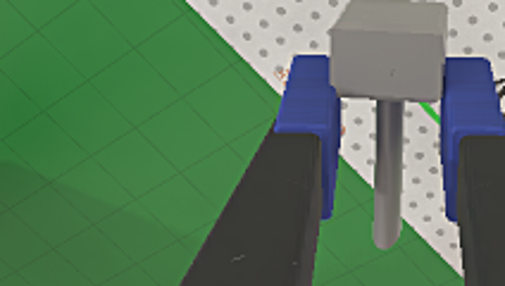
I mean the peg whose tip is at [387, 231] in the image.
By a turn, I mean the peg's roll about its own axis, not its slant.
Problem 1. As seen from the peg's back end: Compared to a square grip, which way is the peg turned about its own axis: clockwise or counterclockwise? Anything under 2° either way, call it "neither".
clockwise
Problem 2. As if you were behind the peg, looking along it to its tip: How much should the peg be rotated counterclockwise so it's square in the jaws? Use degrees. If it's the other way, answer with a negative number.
6
